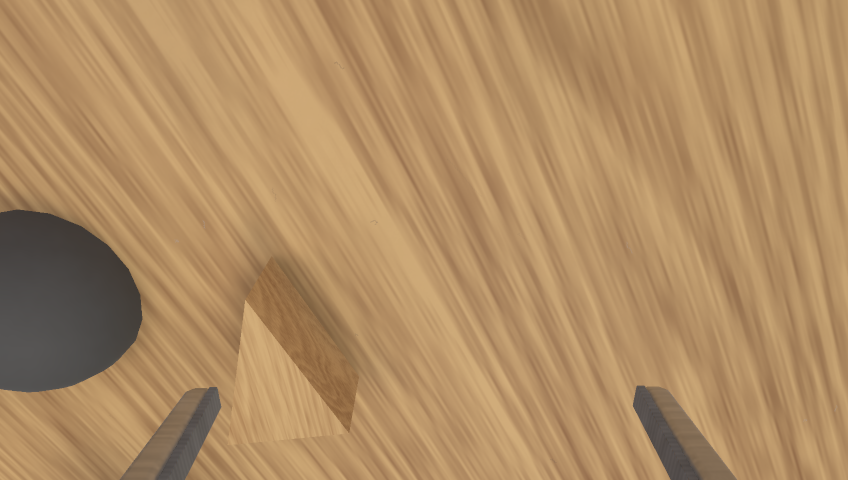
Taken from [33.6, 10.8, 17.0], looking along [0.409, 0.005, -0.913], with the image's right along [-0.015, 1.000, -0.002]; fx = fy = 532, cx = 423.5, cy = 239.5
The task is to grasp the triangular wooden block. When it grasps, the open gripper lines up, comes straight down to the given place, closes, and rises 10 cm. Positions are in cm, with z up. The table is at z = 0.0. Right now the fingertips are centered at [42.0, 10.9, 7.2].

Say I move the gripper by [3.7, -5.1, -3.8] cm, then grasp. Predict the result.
A finger catches its edge, and pushes it aside.
